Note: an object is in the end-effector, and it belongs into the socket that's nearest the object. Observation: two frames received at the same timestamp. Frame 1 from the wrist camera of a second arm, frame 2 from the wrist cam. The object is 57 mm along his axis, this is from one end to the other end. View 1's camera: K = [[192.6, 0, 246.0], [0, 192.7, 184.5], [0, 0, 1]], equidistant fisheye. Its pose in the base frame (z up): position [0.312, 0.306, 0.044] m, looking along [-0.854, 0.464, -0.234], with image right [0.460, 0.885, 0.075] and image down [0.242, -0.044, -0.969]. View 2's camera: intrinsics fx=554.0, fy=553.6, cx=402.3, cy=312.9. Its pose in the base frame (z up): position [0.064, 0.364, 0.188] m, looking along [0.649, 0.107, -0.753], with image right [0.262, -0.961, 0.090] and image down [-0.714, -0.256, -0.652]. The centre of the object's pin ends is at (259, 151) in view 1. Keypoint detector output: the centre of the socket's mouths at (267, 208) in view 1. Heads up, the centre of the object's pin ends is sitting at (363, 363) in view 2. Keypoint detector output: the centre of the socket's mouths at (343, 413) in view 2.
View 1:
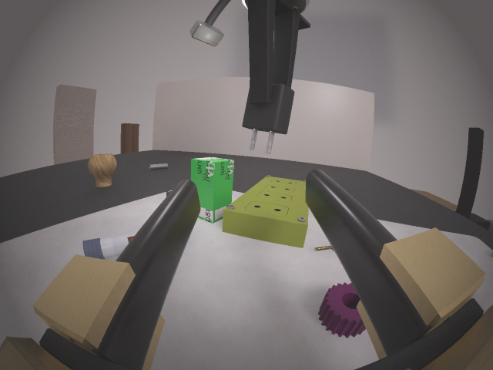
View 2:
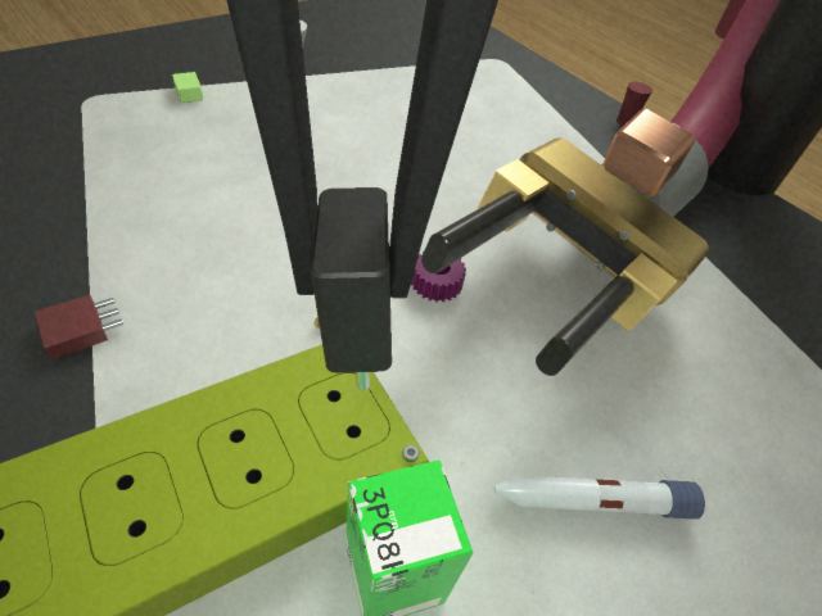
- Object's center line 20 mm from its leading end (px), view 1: (263, 129)
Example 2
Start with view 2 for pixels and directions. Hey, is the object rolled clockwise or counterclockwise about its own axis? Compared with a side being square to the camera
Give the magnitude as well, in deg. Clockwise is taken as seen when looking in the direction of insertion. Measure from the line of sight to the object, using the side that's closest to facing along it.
4 degrees clockwise
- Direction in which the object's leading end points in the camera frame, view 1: [-0.18, 0.96, 0.21]
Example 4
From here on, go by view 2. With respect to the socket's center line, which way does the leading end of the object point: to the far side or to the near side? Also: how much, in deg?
4 degrees to the near side
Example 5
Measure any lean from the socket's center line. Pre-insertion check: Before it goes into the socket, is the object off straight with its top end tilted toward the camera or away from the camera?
Its top end is tilted 4° away from the camera.
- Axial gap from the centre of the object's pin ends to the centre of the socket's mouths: 49.9 mm
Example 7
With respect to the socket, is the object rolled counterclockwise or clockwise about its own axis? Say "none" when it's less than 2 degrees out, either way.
Clockwise
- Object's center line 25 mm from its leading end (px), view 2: (358, 312)
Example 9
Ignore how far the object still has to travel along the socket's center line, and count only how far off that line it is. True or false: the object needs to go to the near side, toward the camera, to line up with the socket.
False
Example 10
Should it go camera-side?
No.
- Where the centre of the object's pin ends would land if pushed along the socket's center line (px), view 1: (254, 206)
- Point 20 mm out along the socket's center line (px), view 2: (344, 387)
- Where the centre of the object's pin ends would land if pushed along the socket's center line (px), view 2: (358, 434)
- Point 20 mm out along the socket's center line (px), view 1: (269, 186)
